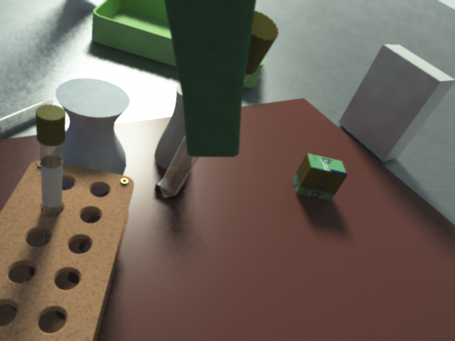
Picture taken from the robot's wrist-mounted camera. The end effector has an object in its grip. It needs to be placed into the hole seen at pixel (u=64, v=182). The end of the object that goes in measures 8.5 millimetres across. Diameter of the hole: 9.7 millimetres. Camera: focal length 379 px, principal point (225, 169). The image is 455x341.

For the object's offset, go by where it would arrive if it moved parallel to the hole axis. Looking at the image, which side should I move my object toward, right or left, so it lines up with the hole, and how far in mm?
Left, 47.4 mm
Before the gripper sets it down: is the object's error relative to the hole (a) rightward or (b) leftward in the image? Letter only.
a
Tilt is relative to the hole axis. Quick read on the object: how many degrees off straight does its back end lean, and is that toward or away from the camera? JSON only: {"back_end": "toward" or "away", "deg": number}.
{"back_end": "toward", "deg": 17}
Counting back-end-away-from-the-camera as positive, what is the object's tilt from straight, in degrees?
-17 degrees
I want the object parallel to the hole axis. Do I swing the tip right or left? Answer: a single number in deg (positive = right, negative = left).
4
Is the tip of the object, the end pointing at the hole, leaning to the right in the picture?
No
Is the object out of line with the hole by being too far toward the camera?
Yes
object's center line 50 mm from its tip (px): (198, 134)
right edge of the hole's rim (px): (74, 183)
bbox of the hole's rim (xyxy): [54, 175, 74, 189]
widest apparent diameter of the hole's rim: 20 px
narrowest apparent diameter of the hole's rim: 13 px
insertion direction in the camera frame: [-0.27, 0.73, 0.63]
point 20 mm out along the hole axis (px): (64, 152)
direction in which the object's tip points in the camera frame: [-0.37, 0.49, 0.79]
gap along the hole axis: 23.2 mm
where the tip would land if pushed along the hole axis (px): (156, 226)
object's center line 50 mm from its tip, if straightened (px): (188, 104)
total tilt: 18°
